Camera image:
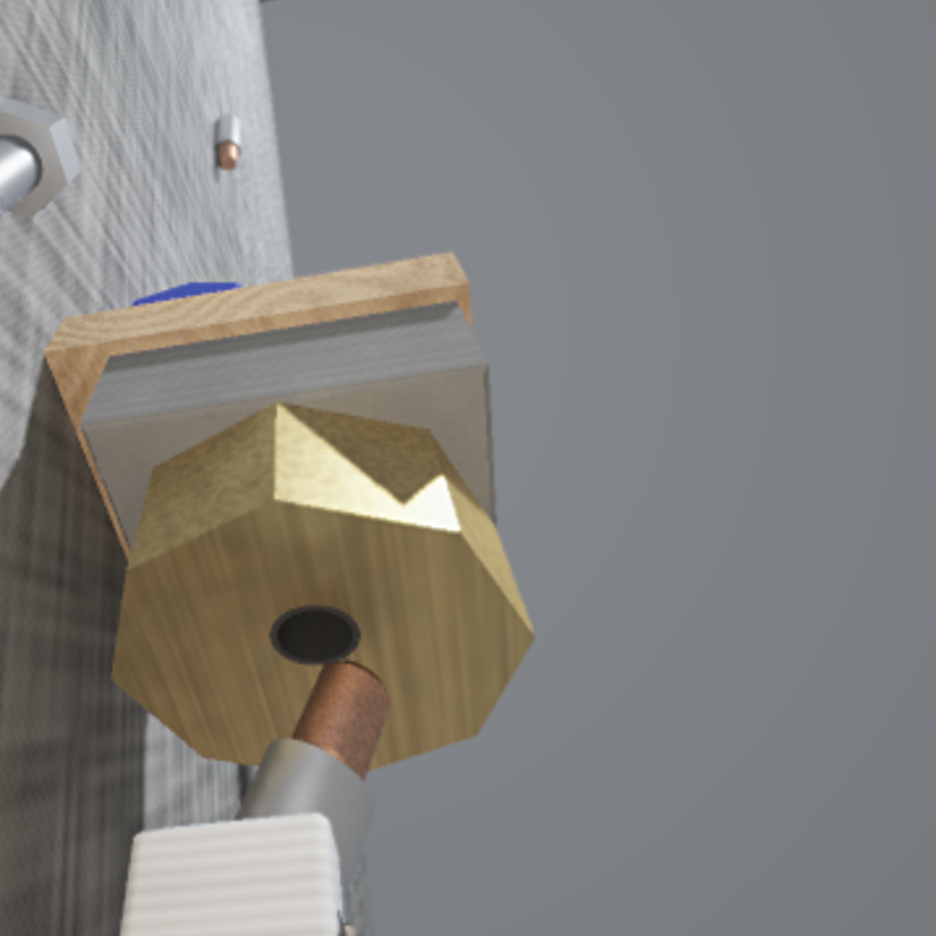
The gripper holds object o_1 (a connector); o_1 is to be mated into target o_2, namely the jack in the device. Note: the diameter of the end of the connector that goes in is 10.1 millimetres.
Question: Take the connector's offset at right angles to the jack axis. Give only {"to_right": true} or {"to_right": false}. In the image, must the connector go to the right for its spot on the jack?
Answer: {"to_right": false}
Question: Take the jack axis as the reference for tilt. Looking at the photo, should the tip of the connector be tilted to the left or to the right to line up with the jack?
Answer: To the left.
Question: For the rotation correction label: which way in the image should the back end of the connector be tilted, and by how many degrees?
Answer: Right, 25°
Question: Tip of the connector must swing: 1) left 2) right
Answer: 1
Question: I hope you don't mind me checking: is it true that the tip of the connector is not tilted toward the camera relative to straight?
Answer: No
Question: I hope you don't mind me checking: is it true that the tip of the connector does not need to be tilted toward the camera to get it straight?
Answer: Yes
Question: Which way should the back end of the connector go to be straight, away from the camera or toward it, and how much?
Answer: Toward the camera, 3 degrees.
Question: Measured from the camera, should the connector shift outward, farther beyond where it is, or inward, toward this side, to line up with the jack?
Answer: Inward
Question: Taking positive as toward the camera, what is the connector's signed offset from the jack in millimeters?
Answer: -4.0 mm
